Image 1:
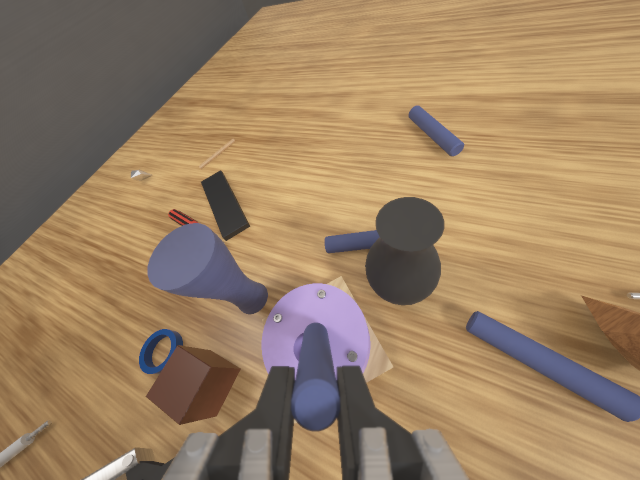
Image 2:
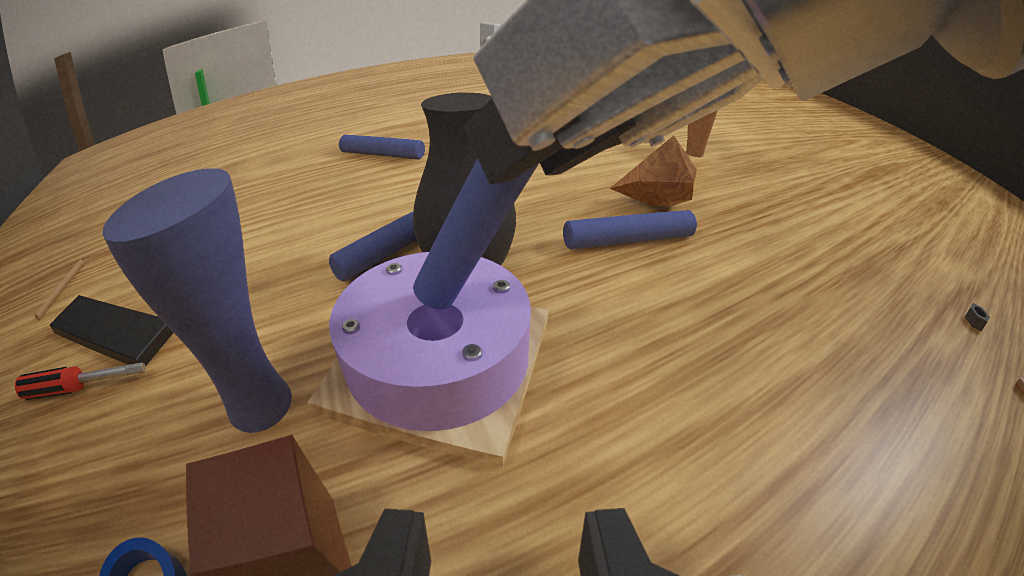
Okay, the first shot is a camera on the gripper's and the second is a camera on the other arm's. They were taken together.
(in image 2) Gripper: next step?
Tilt the grasped peg's back end 25° left and 12° to the far side, pivoting on its tip. Move the grasped peg 9.2 mm to the near side. Then guide it straight in.
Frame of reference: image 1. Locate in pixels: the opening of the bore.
(308, 347)
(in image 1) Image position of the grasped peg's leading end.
(315, 334)
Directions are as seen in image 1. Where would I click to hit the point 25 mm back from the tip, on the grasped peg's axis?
(315, 348)
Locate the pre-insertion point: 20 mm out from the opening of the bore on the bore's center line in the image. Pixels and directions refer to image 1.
(298, 343)
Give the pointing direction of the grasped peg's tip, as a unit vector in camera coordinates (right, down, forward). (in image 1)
[-0.02, 0.11, 0.99]
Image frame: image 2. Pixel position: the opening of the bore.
(434, 320)
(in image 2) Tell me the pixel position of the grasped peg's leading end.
(432, 294)
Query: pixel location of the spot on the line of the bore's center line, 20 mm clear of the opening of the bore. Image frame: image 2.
(428, 271)
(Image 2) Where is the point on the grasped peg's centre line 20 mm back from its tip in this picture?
(454, 253)
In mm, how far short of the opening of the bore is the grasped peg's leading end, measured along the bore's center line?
4.0 mm
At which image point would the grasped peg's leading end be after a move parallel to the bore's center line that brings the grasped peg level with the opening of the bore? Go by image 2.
(433, 303)
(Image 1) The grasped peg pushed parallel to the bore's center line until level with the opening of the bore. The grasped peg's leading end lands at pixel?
(317, 335)
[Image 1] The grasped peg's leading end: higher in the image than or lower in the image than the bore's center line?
Higher
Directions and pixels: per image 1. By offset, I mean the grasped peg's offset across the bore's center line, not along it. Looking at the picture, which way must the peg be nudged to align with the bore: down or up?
Down
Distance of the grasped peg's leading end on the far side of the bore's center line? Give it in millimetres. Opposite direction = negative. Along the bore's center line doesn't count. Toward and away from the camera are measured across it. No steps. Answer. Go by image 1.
-2.3
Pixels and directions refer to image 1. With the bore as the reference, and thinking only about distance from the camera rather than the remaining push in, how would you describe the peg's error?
Closer to the camera than the target
